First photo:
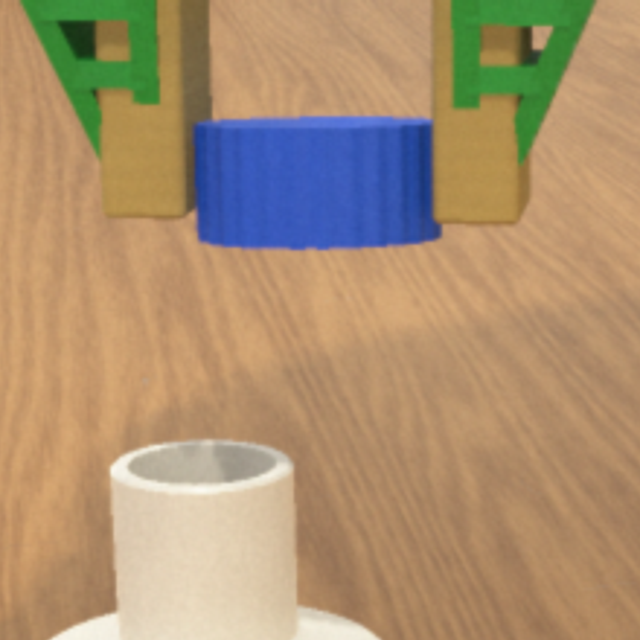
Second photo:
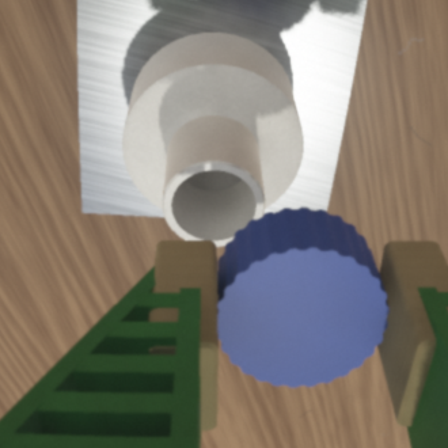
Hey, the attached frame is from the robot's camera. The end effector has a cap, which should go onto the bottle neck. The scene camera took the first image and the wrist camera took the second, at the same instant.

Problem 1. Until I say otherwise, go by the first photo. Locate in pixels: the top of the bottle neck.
(202, 463)
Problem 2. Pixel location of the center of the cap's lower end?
(320, 238)
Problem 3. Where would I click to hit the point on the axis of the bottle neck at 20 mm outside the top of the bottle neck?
(194, 273)
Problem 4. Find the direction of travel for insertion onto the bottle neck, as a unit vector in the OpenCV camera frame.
[0.00, 0.93, 0.36]
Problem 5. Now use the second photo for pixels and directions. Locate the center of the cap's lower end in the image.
(295, 277)
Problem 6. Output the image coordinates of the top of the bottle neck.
(213, 206)
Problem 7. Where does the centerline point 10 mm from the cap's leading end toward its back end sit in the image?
(302, 316)
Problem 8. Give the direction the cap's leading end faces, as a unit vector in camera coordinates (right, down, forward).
[0.02, -0.55, 0.84]
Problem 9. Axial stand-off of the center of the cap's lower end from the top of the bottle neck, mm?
23.3 mm
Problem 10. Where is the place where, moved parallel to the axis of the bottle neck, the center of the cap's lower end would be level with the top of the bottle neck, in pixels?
(283, 195)
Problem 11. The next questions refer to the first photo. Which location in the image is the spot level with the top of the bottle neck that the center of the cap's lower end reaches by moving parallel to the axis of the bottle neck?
(325, 460)
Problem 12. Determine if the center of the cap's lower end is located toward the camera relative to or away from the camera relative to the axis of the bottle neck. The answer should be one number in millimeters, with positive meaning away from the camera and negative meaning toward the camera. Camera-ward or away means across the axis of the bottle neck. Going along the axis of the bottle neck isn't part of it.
0.2
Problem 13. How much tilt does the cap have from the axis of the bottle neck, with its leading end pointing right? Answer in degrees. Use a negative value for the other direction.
0
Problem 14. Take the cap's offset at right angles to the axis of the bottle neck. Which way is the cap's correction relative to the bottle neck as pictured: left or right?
Left
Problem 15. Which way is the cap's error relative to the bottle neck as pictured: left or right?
Right
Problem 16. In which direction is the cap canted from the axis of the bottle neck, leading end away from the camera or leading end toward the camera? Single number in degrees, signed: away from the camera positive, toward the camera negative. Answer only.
-6
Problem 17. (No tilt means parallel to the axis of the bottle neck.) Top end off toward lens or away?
away
